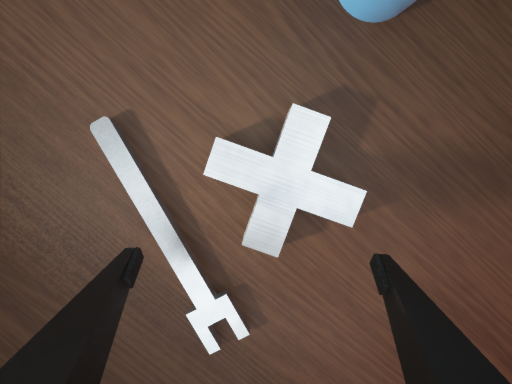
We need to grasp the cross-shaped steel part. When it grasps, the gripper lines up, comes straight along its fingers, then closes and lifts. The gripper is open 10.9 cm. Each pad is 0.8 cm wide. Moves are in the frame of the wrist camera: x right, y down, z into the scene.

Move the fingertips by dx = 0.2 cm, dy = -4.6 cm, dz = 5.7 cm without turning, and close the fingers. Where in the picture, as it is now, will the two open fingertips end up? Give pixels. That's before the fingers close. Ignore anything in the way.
(179, 166) and (340, 170)

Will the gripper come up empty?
Yes.

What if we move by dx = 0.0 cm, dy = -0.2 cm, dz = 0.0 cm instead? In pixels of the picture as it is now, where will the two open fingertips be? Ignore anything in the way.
(142, 246) and (371, 252)

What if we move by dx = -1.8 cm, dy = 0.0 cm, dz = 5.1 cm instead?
(145, 235) and (312, 240)

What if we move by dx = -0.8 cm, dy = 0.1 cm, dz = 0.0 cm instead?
(124, 254) and (353, 260)

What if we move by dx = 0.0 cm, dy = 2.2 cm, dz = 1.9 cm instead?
(156, 285) and (357, 290)

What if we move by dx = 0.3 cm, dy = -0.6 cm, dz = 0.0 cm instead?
(149, 239) and (377, 245)

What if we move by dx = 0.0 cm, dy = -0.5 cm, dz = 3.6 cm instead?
(165, 232) and (347, 236)
